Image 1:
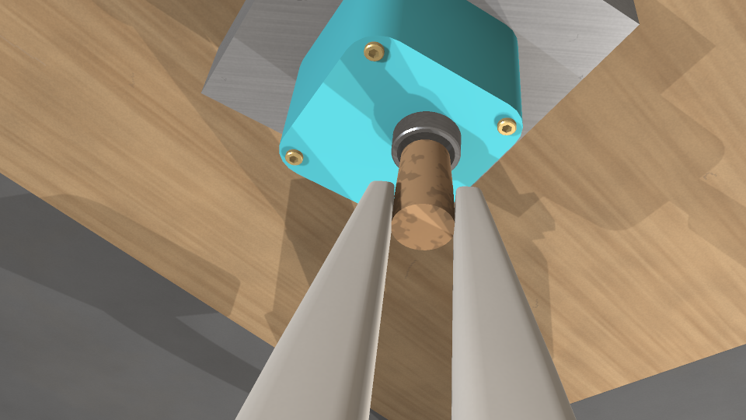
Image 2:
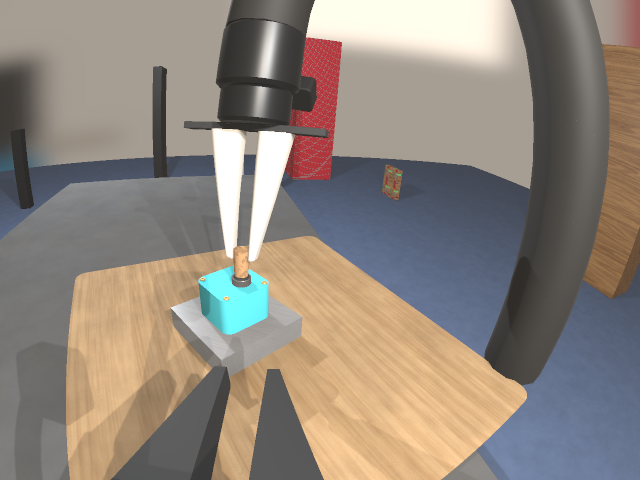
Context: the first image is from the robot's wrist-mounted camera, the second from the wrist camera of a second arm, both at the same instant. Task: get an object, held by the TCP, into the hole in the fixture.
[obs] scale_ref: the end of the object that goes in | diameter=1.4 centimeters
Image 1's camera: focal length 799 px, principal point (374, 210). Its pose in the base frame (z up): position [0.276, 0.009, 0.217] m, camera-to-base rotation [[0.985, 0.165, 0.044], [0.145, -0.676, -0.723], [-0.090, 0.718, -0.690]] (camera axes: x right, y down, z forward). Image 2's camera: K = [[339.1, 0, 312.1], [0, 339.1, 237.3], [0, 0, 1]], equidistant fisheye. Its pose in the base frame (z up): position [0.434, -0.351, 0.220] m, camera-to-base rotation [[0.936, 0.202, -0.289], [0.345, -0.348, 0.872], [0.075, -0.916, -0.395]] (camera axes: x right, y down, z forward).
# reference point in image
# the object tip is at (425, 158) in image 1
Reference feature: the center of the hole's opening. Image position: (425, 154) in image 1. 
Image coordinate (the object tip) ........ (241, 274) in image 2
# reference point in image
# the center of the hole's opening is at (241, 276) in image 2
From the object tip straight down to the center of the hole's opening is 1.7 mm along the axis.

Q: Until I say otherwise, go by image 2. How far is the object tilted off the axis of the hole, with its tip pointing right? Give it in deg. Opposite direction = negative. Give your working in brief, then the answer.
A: Tip at (241, 274)
20 mm back along its center line: (241, 254)
If it were straight, that would be at (240, 254)
The difference has a component of 1.0 px right
At about 1.14 px/mm, that's 1.0 / 1.14 = 0.9 mm
Its rear end leans asin(0.9 / 20) = 3° that way, so its tip points left
=> -3
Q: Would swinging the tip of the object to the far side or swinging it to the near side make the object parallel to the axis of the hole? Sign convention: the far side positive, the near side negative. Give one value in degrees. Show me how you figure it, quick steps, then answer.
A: If it were straight, the object would be seen about 60° from end-on
It's seen about 63° from end-on
Its rear end leans 63 - 60 = 3° to the far side, so its tip points to the near side
=> 3
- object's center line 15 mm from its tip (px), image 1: (424, 198)
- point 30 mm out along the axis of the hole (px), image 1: (419, 242)
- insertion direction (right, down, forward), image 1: [0.09, -0.72, 0.69]
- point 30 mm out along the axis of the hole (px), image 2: (240, 246)
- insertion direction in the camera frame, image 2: [-0.08, 0.92, 0.40]
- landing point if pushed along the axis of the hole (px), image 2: (241, 276)
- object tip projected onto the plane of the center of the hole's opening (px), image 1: (425, 154)
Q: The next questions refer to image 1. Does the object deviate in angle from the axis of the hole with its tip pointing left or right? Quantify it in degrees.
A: left, 1 degree
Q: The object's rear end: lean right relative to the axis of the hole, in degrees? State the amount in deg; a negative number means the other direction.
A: 1
